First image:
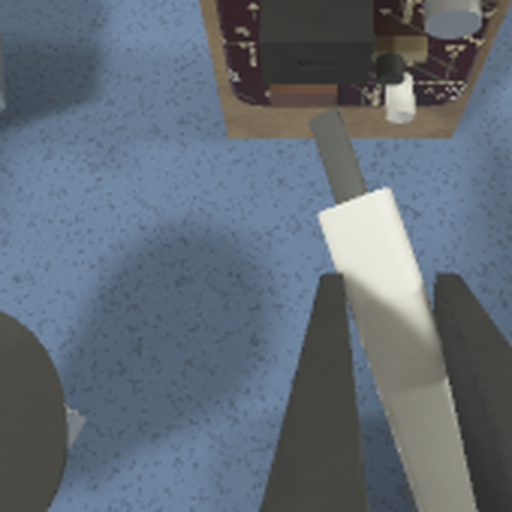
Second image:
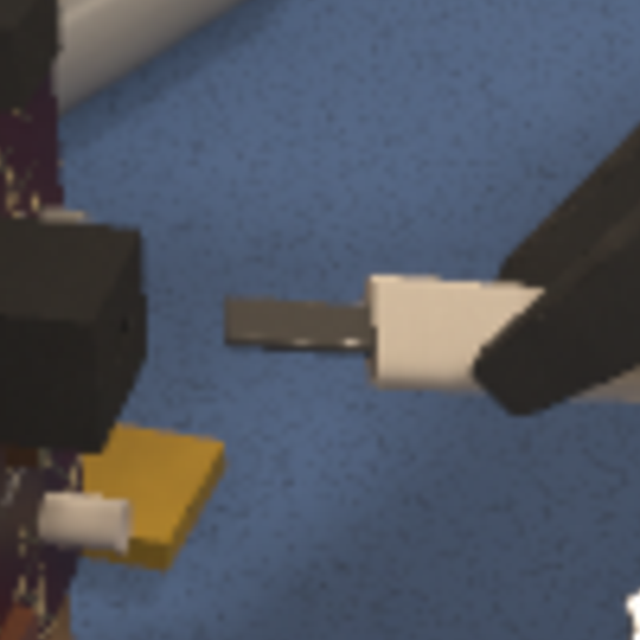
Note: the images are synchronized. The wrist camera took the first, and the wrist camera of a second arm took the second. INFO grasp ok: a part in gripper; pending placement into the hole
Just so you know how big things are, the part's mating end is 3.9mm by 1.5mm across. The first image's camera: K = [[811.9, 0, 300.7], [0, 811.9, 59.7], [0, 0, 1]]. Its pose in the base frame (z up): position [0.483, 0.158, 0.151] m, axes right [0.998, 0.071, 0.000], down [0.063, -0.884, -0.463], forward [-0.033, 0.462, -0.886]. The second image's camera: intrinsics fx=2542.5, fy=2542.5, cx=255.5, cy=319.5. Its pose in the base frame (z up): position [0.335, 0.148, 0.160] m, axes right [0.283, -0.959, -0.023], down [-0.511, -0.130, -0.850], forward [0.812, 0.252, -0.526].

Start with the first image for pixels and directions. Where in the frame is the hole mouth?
[316, 64]
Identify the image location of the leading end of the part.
[323, 114]
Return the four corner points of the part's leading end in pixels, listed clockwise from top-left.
[306, 120], [335, 107], [340, 108], [311, 121]
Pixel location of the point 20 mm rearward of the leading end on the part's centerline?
[381, 282]
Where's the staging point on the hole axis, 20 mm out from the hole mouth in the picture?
[317, 223]
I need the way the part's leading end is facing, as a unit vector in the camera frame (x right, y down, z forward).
[-0.31, -0.90, 0.29]
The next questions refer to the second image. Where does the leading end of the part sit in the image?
[225, 321]
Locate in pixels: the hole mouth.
[122, 340]
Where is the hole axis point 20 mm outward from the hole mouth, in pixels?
[393, 366]
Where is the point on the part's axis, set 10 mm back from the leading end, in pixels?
[361, 330]
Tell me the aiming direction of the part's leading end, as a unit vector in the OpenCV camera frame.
[-0.98, -0.06, -0.16]
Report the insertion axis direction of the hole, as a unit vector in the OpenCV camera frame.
[-0.98, -0.09, 0.19]
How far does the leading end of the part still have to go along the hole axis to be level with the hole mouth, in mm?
7.6 mm
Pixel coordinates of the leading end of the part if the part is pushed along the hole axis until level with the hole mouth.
[123, 312]
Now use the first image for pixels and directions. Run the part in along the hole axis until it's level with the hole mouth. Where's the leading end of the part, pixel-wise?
[322, 57]
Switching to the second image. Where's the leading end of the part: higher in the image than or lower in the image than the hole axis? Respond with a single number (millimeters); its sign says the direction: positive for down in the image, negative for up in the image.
-2.0
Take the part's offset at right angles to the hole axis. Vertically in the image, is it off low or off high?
High
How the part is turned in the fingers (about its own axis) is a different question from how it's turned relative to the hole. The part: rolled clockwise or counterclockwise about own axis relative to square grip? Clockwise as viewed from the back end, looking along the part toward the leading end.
counterclockwise
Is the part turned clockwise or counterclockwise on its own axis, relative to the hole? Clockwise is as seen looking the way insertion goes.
counterclockwise
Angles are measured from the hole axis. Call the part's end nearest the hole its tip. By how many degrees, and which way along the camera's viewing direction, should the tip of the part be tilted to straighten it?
21° away from the camera
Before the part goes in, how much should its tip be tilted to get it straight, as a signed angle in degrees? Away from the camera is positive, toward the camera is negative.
+21°
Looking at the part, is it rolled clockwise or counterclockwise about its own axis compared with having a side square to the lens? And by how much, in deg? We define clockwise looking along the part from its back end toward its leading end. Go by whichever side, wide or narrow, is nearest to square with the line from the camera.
Hard to tell from this view: probably between 53 degrees clockwise and 2 degrees counterclockwise. A closer look or another angle would help.
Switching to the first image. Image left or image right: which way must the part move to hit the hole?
Image left
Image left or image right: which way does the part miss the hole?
Image right
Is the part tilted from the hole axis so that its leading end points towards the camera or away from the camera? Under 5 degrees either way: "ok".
towards
